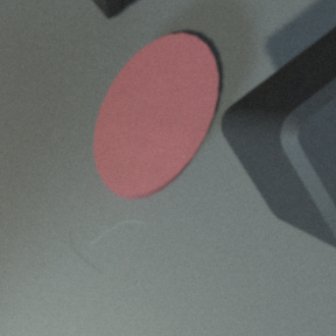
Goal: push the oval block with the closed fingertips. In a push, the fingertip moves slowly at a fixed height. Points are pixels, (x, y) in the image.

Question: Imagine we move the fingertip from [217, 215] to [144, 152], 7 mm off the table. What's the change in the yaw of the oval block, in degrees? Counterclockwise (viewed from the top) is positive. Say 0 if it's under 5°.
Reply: -23
